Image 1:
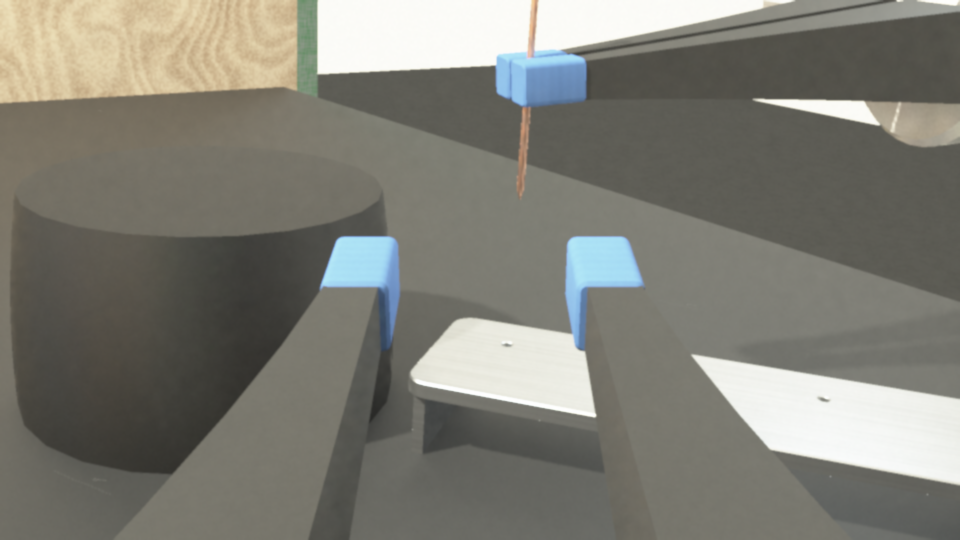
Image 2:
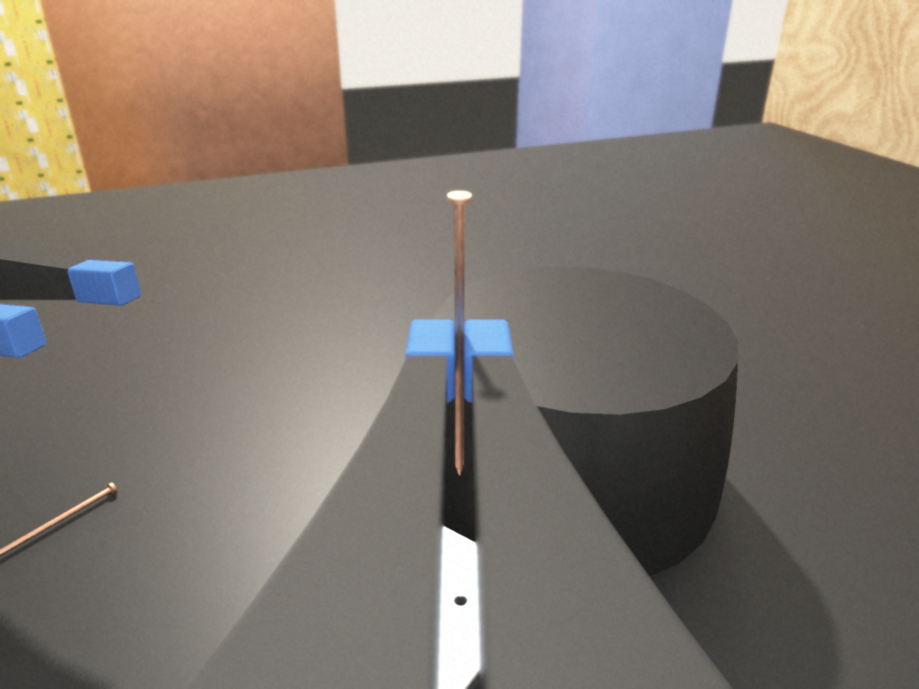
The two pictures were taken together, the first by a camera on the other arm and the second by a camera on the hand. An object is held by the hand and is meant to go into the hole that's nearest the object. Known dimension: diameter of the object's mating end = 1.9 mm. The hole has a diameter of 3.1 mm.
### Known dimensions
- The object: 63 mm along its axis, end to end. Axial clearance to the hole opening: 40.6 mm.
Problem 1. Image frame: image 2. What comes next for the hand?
It's lined up and straight, so guide it straight in.

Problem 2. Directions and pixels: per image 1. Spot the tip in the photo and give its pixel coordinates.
(519, 199)

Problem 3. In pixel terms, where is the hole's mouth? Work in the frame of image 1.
(507, 344)

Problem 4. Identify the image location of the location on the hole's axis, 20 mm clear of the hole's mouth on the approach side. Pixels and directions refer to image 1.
(512, 274)

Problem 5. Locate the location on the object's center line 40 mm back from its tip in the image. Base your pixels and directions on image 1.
(531, 41)

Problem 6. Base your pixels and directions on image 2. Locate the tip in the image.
(459, 474)

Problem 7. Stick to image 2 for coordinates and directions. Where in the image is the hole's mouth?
(460, 600)

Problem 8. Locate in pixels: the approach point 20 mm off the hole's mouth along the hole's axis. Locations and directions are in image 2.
(460, 541)

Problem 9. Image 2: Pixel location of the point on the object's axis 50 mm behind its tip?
(459, 264)

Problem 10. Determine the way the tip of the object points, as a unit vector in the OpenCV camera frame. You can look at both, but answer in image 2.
[0.00, 0.87, 0.50]

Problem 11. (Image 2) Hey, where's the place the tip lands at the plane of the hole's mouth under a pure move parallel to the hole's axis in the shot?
(459, 601)

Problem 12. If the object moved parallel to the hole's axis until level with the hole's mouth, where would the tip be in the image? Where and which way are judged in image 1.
(508, 344)
